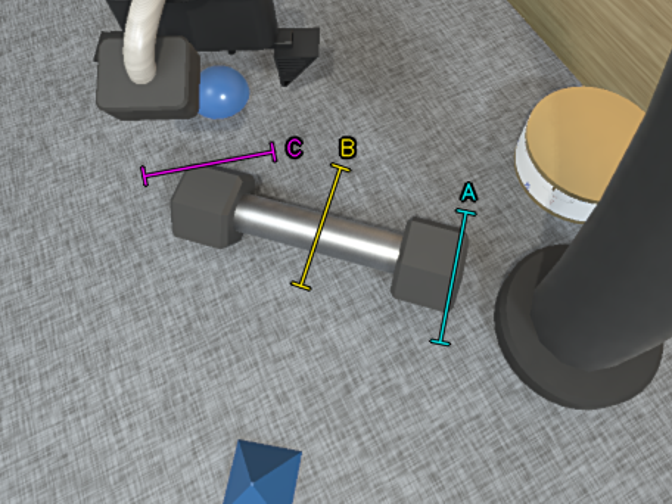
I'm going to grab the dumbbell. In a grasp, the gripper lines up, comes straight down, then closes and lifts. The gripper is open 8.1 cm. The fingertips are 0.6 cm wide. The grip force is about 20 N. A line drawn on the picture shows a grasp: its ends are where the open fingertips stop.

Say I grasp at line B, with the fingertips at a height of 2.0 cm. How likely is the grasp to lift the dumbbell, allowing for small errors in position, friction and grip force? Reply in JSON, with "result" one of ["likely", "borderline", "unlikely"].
{"result": "likely"}
